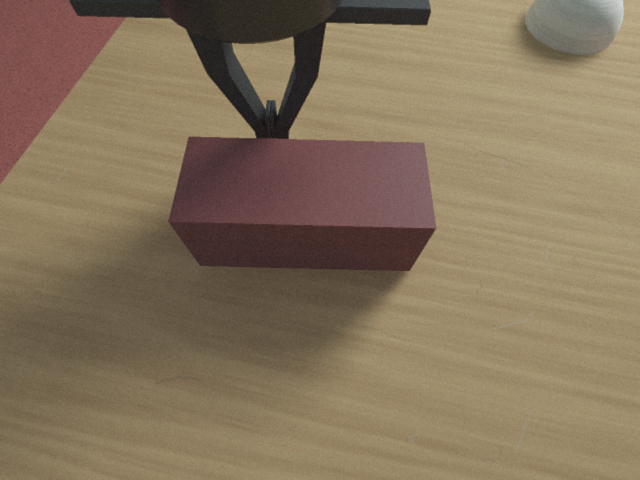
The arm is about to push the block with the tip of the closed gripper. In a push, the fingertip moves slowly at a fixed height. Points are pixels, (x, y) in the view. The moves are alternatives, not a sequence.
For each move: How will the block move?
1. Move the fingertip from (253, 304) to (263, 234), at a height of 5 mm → It slides, and turns clockwise by about 15° (seen from above).
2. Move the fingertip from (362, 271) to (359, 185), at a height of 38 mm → It slides, and turns counterclockwise by about 25° (seen from above).
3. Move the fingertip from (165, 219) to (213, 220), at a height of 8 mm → It slides along with almost no turn.
